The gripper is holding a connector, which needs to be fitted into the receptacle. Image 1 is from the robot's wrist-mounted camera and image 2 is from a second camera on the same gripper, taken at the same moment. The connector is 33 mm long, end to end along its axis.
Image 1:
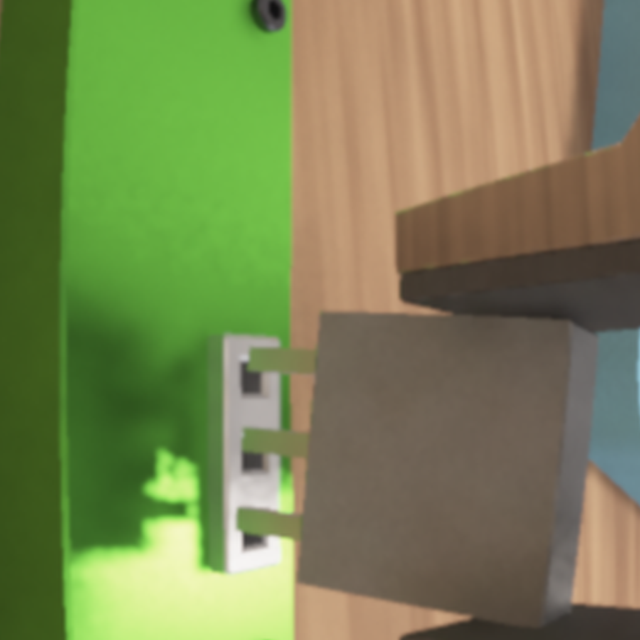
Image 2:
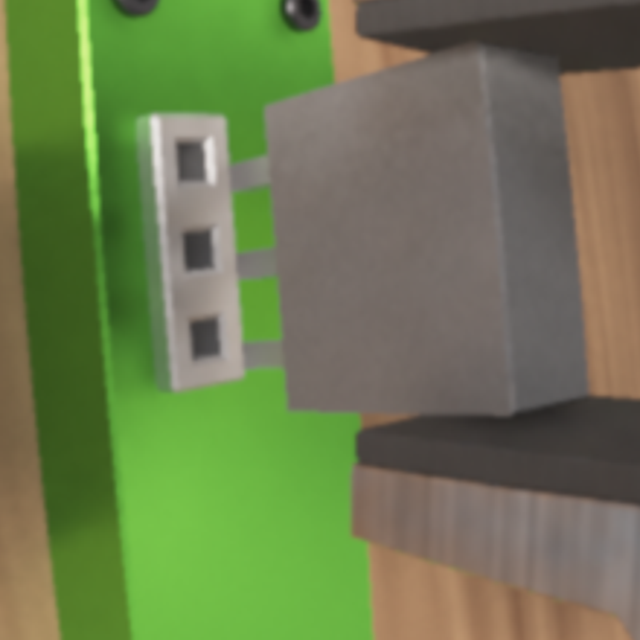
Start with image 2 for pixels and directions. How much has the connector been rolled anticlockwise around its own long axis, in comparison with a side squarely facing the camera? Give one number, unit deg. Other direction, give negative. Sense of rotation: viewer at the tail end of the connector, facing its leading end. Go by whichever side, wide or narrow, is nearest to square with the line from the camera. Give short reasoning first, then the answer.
Across its leading end, its midline runs from (239, 165) to (253, 367)
Square to the camera, that would run from (232, 166) to (260, 366)
So it's rolled about 5° clockwise
Answer: -5

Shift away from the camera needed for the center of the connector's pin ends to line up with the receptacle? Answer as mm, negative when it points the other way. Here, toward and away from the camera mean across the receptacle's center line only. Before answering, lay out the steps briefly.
Image 2: leading end at (246, 266), receptacle at (202, 250)
Image 1: leading end at (248, 438), receptacle at (255, 454)
Let g be the gap along the axis, d the offset away from image 2's camera, and s the offset downward in image 2
s ≈ 1.6 mm
In image 2 it looks 3.9 mm out along the axis: 0.66 g + 0.75 d - 0.01 s = 3.9
In image 1 it looks -0.7 mm out along the axis: 0.76 g - 0.65 d - 0.02 s = -0.7
Solving: g = 2.0 mm, d = 3.4 mm
Answer: -3.4

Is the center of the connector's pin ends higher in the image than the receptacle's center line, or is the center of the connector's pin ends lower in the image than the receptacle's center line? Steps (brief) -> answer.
Leading end at (246, 266), receptacle at (202, 250)
Gap along the axis ≈ 2.1 mm
Pushed straight in, it lands at (231, 266)
Its miss has a component of 17.7 px toward the bottom of the picture
Scale that way ≈ 11.01 px/mm
Offset = 17.7 / 11.01 = 1.6 mm
Answer: Lower

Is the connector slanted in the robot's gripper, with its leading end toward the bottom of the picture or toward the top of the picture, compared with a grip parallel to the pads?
Down

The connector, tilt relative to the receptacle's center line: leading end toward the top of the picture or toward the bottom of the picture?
Down

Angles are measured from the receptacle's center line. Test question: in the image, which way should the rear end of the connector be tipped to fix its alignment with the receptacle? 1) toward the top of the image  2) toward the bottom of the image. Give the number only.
2

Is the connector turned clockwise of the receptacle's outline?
Yes.

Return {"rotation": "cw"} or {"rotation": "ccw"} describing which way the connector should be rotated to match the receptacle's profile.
{"rotation": "ccw"}

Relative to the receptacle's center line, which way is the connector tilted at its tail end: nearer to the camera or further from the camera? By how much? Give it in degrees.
6° nearer

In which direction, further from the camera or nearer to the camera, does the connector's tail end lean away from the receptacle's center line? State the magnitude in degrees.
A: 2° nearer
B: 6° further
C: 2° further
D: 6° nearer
D
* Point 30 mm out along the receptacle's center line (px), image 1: (518, 466)
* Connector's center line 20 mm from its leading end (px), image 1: (430, 459)
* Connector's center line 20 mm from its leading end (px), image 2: (403, 244)
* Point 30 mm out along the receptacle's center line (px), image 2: (479, 235)
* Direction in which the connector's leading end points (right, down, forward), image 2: [-0.61, 0.11, 0.78]
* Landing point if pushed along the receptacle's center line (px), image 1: (233, 438)

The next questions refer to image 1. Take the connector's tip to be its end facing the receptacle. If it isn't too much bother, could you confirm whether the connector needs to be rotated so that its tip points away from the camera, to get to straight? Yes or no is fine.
Yes

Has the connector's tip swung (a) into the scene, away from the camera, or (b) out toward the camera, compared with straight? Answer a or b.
b

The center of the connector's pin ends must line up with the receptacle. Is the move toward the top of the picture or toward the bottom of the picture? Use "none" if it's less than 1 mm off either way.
Down

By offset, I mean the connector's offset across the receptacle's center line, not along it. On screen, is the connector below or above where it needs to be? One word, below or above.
above

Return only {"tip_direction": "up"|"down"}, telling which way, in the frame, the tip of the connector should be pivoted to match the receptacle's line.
{"tip_direction": "down"}

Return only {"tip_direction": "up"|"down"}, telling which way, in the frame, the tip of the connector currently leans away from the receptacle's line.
{"tip_direction": "up"}
